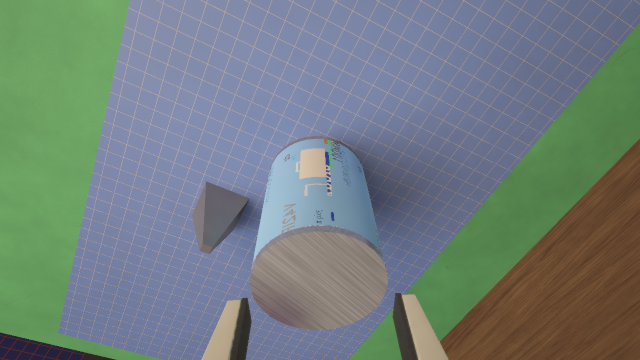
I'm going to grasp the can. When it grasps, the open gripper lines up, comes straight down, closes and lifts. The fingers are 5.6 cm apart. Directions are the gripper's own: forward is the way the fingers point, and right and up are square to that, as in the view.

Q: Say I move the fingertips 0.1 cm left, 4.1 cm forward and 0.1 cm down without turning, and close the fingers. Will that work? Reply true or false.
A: false
